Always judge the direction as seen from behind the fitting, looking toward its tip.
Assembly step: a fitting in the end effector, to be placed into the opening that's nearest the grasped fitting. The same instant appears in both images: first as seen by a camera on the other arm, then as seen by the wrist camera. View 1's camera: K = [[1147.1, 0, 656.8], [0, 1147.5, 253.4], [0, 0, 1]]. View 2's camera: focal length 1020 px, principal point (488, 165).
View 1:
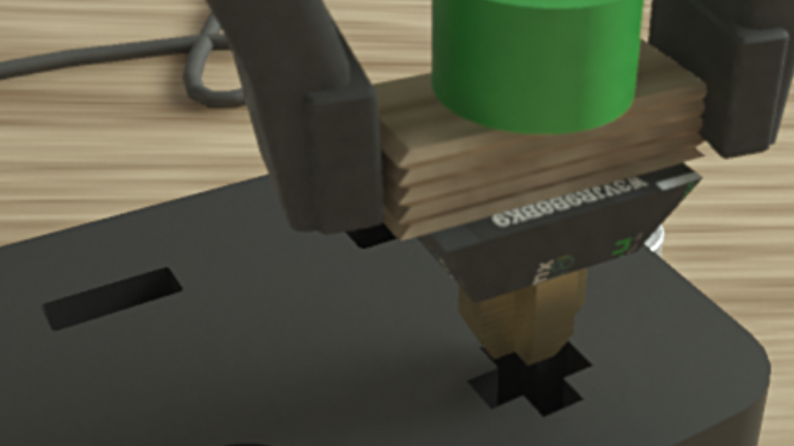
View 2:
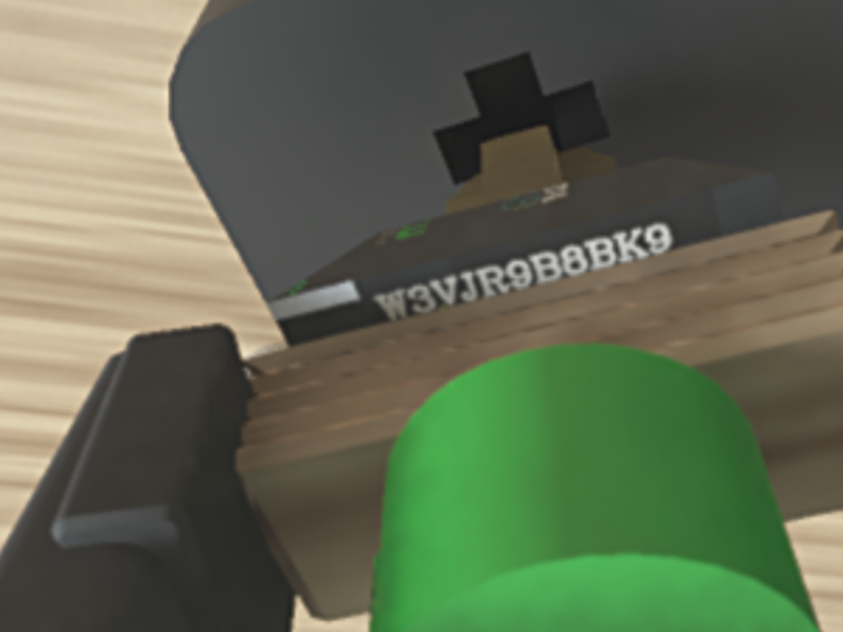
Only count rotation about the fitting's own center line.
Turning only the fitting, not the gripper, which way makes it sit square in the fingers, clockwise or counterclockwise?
Clockwise
